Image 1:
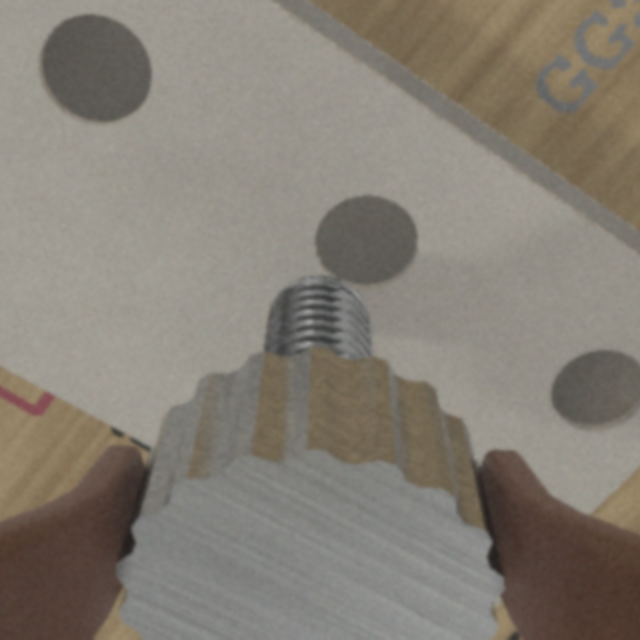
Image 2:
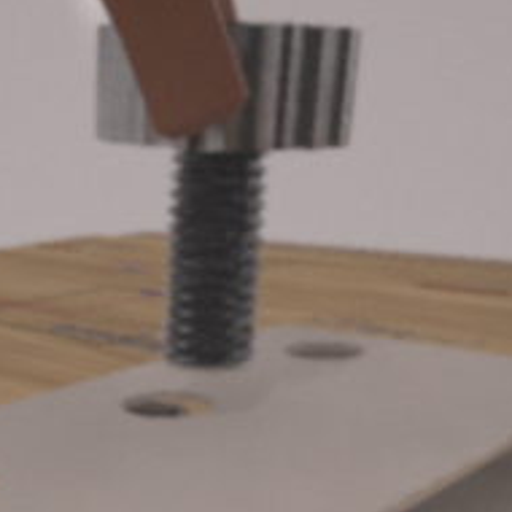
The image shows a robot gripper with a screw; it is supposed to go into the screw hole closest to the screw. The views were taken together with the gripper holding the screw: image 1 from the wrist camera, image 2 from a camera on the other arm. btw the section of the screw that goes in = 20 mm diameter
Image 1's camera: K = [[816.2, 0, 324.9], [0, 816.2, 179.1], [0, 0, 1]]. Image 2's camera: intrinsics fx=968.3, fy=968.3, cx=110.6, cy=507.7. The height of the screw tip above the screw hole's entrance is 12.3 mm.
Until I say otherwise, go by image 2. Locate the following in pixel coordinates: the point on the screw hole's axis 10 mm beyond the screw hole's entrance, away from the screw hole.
(166, 360)
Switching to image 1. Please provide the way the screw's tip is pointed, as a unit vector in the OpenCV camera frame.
[0.01, -0.41, 0.91]
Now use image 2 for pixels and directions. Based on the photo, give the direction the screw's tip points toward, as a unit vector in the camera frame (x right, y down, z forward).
[-0.02, 0.91, 0.41]
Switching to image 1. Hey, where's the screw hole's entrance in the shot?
(366, 243)
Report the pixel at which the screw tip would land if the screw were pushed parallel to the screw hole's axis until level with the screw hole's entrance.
(319, 286)
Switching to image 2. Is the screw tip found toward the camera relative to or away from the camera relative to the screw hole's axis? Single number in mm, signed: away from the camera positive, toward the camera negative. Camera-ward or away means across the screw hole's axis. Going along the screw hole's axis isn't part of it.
-10.6
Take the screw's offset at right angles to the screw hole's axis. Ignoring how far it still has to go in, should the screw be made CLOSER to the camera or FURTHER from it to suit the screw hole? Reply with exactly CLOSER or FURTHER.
FURTHER
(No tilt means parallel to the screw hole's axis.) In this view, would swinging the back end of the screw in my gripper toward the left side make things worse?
No
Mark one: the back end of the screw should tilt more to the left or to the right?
left
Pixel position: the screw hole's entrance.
(167, 403)
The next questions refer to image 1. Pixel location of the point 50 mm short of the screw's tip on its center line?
(312, 522)
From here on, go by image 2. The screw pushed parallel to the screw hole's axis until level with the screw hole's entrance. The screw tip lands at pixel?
(207, 417)
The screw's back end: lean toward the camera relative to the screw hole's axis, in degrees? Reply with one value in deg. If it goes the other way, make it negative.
1
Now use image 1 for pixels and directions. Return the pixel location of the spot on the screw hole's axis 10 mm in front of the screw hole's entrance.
(369, 265)
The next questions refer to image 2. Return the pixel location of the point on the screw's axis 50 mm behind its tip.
(223, 101)
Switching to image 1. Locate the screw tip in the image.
(319, 317)
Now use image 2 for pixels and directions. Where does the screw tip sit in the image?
(207, 360)
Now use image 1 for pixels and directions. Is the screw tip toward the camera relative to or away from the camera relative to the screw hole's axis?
away
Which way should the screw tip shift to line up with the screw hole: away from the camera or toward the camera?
toward
